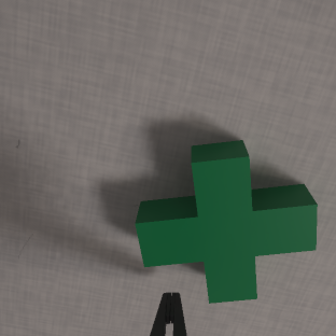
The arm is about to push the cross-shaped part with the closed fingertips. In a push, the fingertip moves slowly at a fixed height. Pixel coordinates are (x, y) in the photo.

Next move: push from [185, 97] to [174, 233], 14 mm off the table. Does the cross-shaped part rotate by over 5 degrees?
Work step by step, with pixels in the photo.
In the photo, it goes mostly down.
The center of mass is at [225, 224]. Projected to the push's height, it's at [226, 230].
The push's line passes left of the center of mass.
Pushing down, left of the center of mass, turns it counterclockwise.
Answer: Yes.
